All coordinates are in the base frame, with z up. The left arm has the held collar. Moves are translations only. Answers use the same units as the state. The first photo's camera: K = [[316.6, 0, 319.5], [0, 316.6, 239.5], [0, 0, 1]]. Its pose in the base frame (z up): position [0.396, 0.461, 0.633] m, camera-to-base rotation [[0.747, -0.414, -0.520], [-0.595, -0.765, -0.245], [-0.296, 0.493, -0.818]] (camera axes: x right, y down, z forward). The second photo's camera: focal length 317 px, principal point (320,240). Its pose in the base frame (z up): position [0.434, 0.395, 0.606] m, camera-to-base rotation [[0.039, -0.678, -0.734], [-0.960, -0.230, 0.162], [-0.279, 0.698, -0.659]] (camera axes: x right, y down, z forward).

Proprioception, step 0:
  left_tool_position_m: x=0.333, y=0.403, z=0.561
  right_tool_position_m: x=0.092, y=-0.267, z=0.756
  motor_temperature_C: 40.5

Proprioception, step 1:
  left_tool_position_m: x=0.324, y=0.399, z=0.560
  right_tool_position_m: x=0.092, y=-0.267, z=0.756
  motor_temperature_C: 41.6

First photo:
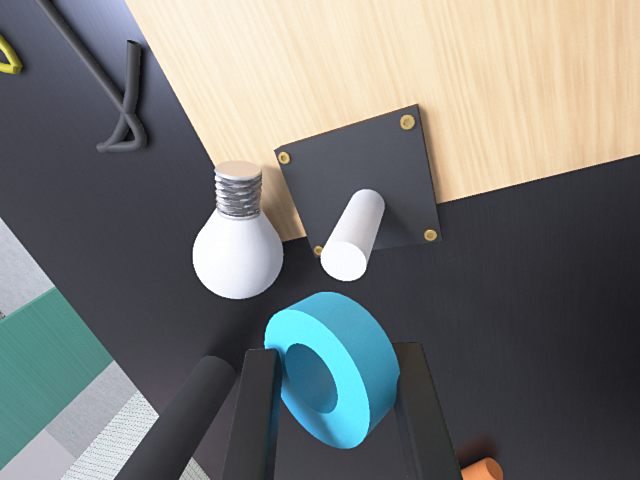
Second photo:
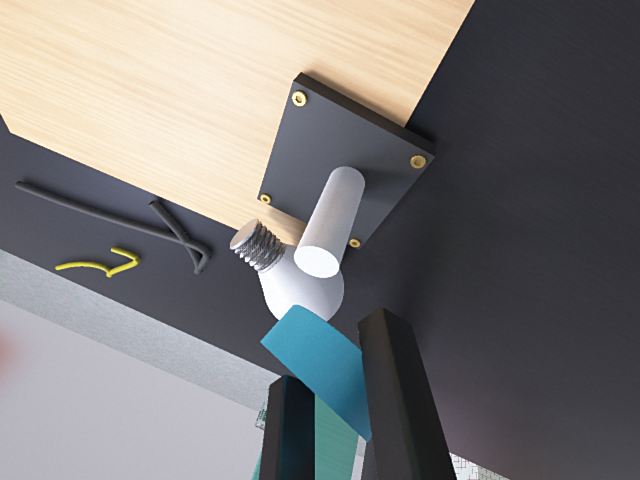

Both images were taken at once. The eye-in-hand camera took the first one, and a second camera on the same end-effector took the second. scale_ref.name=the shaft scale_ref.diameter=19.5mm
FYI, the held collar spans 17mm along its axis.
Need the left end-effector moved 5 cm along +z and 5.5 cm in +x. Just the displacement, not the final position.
x=0.055, y=0.000, z=0.050

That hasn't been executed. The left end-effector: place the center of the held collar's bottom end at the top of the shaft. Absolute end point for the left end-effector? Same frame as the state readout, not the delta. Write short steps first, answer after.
Now at x=0.324, y=0.399, z=0.560
Move by x=0.005, y=0.019, z=-0.031
x: 0.324 + 0.005 = 0.329
y: 0.399 + 0.019 = 0.418
z: 0.560 - 0.031 = 0.529
Final answer: x=0.329, y=0.418, z=0.529
